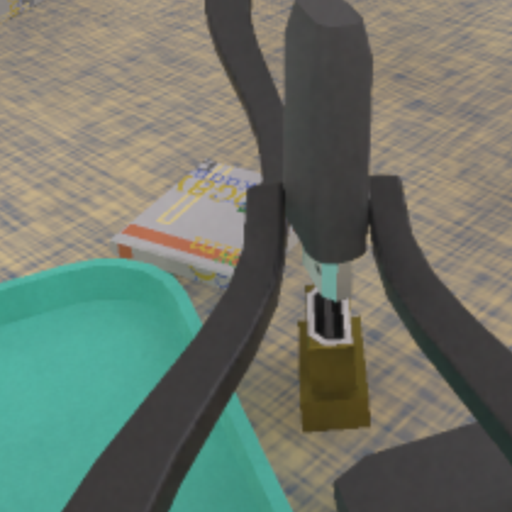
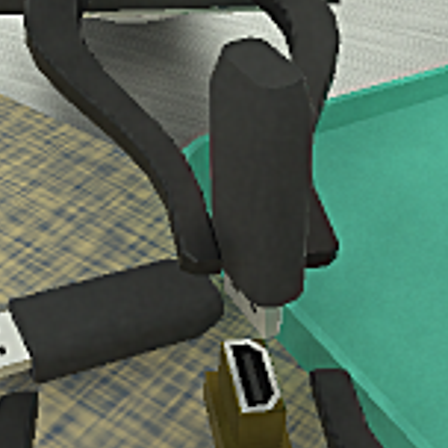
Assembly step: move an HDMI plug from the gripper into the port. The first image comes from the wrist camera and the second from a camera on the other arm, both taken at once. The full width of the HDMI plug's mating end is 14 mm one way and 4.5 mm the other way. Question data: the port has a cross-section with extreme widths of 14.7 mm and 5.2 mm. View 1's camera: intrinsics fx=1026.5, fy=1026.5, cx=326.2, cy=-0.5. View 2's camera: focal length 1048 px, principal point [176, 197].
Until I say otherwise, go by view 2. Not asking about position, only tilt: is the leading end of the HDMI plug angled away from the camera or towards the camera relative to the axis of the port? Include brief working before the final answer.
If it were straight, the HDMI plug would be seen about 47° from end-on
It's seen about 46° from end-on
Its top leans 47 - 46 = 1° towards the camera, so its leading end points away from the camera
Final answer: Away

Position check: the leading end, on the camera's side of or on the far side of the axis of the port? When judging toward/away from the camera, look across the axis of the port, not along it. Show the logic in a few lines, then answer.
View 2: leading end at [254, 310], port at [253, 374]
View 1: leading end at [324, 277], port at [328, 312]
Let g be the gap along the axis, d the offset away from view 2's camera, and s the offset to the right in view 2
s ≈ -1.1 mm
In view 2 it looks 10.8 mm out along the axis: 0.69 g + 0.72 d = 10.8
In view 1 it looks 5.8 mm out along the axis: 0.78 g - 0.6 d + 0.19 s = 5.8
Solving: g = 11.1 mm, d = 4.4 mm
Final answer: Far side

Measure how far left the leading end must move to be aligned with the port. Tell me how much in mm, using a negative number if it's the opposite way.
-1.1

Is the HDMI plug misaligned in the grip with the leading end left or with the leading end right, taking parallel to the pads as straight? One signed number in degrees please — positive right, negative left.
4

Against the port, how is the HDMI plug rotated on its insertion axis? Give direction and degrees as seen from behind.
Anticlockwise 18°

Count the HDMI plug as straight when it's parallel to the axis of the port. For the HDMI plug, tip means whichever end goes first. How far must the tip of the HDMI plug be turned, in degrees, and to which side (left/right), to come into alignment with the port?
4 degrees, left

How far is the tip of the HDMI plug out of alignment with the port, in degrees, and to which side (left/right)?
4 degrees, right
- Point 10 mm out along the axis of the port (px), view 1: [325, 266]
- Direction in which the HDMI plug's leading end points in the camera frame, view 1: [-0.01, 0.93, 0.36]
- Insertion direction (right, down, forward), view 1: [0.06, 0.93, 0.37]
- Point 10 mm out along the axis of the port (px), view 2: [258, 333]
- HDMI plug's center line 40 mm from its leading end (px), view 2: [260, 117]
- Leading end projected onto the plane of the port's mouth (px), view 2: [249, 355]
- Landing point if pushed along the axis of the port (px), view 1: [327, 329]
